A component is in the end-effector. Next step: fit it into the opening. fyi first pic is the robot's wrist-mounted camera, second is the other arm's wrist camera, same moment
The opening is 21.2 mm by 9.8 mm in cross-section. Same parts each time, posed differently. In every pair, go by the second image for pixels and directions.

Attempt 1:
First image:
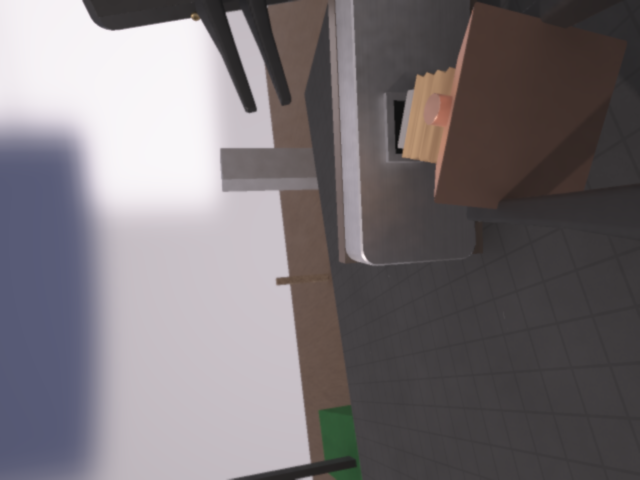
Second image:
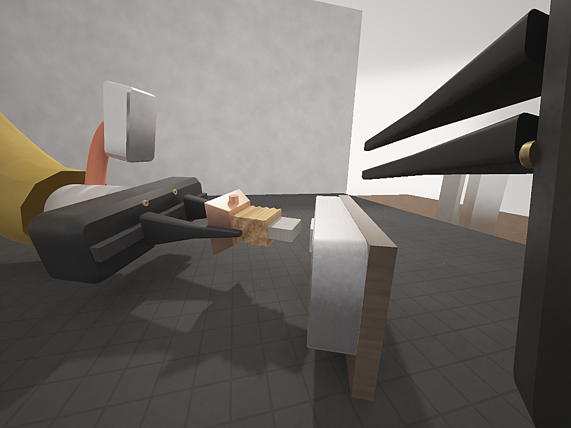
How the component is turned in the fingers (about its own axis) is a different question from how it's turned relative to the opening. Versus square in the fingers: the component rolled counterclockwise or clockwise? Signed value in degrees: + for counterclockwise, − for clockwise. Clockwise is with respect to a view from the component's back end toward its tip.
0
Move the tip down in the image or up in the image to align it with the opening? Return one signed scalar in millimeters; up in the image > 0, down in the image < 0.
-1.8
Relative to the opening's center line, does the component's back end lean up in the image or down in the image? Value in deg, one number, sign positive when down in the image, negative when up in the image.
-4

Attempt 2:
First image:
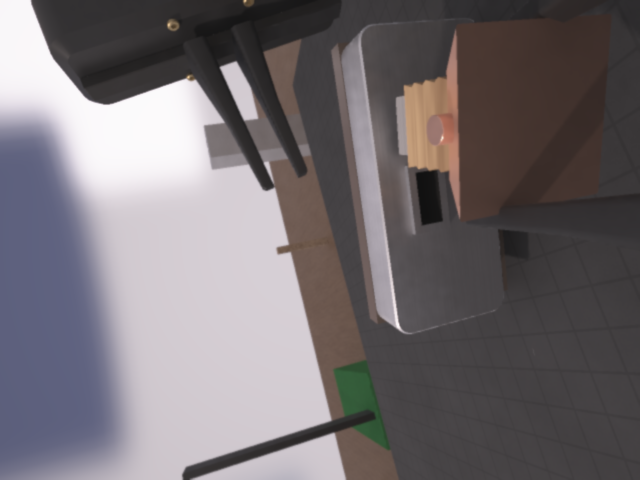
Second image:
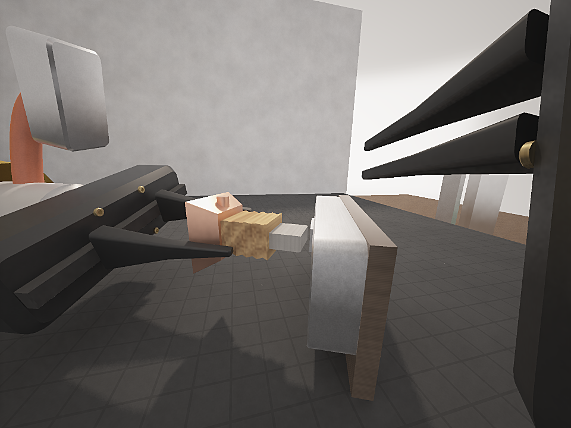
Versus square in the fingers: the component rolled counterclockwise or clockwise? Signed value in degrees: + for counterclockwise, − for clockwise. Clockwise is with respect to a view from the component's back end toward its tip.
15
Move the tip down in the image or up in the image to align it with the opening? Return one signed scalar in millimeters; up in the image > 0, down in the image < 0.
3.0
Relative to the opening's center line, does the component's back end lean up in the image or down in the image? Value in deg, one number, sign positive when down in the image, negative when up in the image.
-2

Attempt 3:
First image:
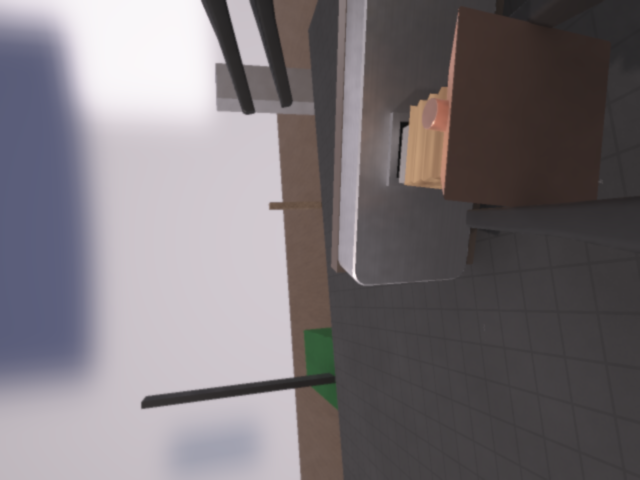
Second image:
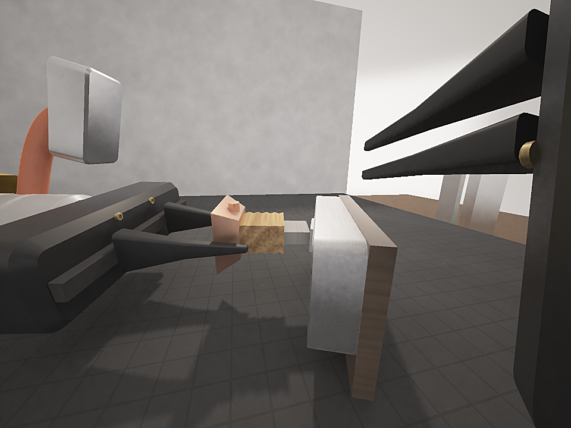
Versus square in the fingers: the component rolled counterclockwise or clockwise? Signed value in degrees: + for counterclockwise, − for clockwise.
0
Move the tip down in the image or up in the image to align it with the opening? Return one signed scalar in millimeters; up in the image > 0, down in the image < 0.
-1.1
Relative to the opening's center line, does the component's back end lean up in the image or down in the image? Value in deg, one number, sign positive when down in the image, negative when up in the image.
3

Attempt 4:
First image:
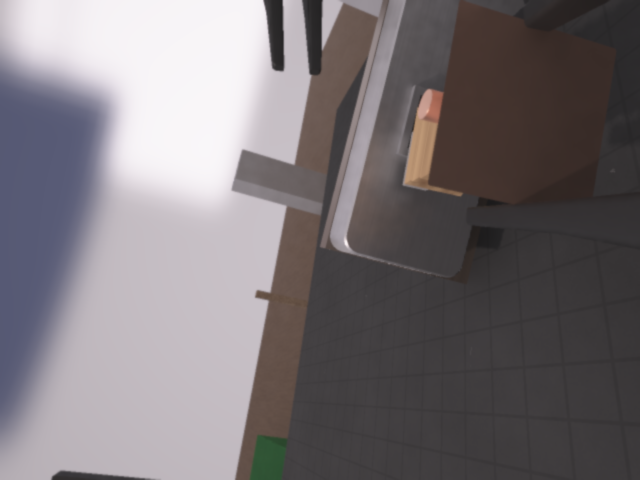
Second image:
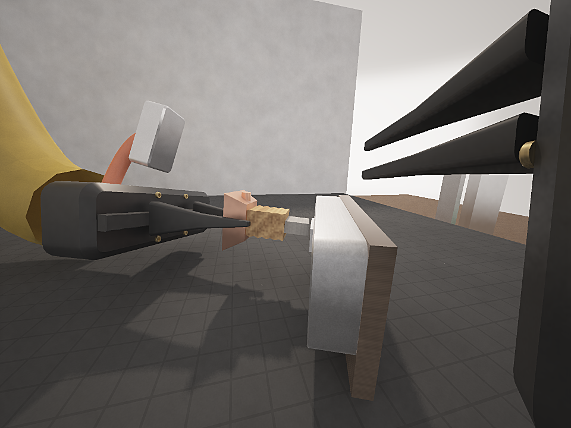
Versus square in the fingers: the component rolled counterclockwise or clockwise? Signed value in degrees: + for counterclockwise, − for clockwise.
-6
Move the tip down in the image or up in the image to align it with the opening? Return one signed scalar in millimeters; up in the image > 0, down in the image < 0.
-5.1
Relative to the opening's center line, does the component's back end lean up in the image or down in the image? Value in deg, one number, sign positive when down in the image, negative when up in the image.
-4

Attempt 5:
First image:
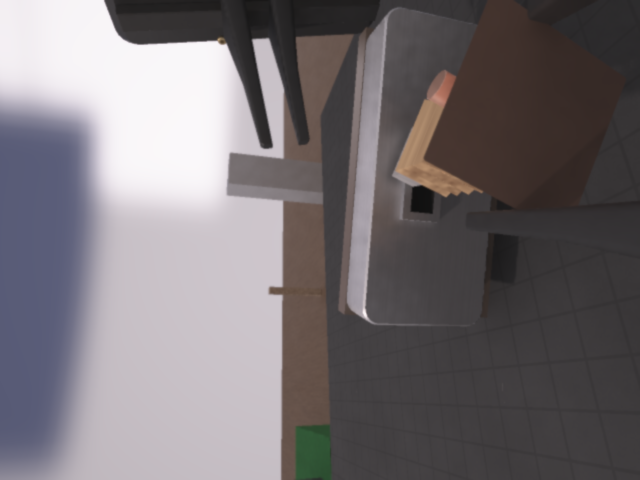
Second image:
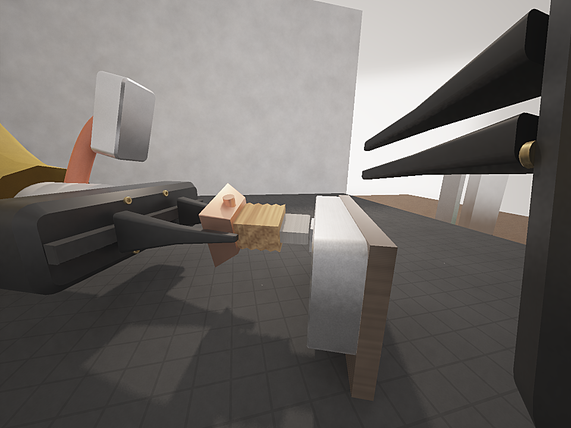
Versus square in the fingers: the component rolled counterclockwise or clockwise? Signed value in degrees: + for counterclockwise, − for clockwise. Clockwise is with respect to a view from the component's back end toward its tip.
-19
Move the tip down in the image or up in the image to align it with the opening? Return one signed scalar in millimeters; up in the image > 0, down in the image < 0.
-3.0
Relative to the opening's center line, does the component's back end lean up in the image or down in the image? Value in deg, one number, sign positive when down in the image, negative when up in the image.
0
